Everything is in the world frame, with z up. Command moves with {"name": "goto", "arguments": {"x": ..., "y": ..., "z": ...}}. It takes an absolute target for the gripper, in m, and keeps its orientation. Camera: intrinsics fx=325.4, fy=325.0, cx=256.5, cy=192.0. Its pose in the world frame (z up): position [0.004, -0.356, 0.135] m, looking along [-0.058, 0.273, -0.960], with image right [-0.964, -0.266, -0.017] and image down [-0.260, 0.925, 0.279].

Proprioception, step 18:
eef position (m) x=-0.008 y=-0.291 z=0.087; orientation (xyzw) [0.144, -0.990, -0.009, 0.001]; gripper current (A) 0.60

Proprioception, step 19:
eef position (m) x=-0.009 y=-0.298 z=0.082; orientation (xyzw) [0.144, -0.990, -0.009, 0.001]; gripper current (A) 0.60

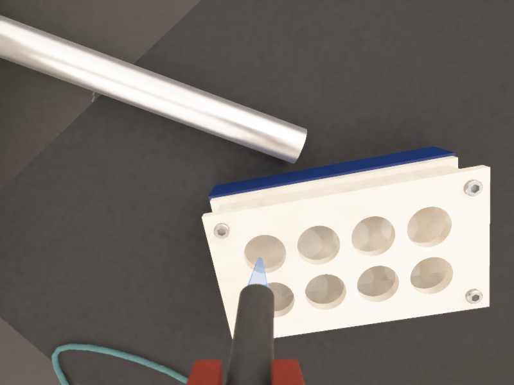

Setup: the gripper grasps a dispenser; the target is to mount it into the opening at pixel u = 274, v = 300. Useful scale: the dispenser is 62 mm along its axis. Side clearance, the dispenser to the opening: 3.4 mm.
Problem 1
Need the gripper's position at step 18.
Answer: x=-0.008 y=-0.291 z=0.087

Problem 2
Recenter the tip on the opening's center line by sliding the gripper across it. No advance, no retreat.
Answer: {"name": "goto", "arguments": {"x": -0.018, "y": -0.283, "z": 0.082}}

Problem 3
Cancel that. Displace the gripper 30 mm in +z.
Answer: {"name": "goto", "arguments": {"x": -0.009, "y": -0.298, "z": 0.112}}
